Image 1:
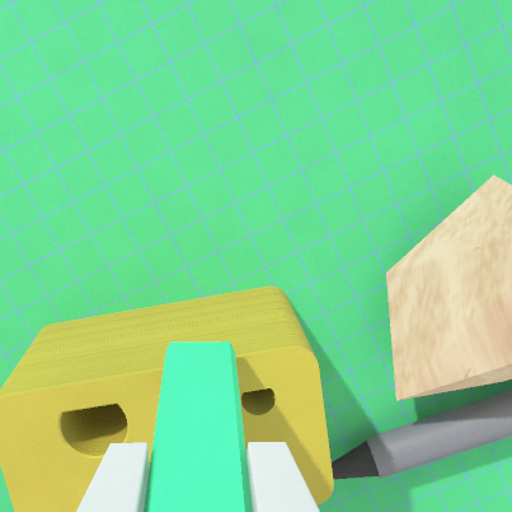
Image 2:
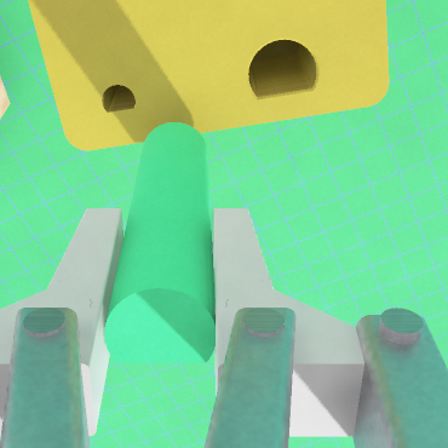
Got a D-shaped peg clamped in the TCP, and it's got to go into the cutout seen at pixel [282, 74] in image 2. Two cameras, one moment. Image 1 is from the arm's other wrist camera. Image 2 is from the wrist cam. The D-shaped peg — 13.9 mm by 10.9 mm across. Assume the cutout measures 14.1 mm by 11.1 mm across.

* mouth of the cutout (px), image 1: (93, 426)
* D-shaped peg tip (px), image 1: (200, 360)
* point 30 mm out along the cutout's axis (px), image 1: (70, 501)
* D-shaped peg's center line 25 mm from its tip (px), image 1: (199, 418)
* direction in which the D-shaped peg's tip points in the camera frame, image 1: [0.01, -0.38, 0.93]
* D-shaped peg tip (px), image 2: (175, 153)
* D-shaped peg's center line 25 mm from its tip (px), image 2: (171, 201)
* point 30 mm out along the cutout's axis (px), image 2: (300, 123)
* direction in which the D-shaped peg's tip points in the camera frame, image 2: [-0.01, -0.43, 0.90]
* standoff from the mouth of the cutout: 4 mm
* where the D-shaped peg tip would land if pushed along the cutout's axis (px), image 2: (175, 146)
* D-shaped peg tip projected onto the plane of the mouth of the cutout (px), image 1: (200, 353)

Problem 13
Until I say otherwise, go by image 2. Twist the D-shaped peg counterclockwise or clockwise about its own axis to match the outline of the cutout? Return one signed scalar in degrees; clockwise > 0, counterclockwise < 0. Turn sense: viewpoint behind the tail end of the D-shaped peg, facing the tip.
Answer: -10

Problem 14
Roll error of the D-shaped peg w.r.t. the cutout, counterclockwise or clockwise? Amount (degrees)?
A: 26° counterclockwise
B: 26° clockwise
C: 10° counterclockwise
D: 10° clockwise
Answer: D

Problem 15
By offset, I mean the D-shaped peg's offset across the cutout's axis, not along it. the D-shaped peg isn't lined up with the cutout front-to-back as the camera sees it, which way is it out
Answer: back, away from the camera

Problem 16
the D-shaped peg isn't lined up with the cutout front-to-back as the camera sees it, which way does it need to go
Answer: forward, toward the camera

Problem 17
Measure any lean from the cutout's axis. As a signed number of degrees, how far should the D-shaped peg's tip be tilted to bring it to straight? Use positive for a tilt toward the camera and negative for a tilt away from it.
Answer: +2°

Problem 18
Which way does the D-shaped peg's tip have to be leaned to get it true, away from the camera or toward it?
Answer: Toward
